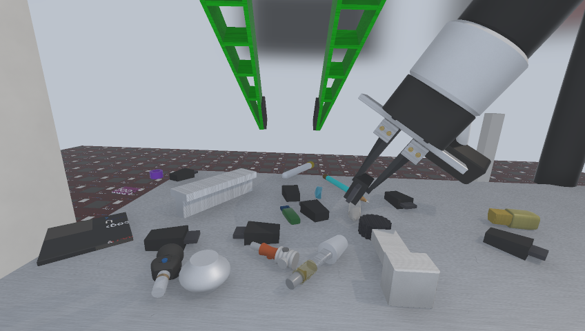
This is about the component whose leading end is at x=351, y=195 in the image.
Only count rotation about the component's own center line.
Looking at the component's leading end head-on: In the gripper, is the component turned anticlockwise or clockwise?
anticlockwise

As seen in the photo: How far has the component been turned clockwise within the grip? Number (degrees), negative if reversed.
-7.0

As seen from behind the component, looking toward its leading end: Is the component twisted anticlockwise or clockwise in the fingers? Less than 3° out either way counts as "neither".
clockwise
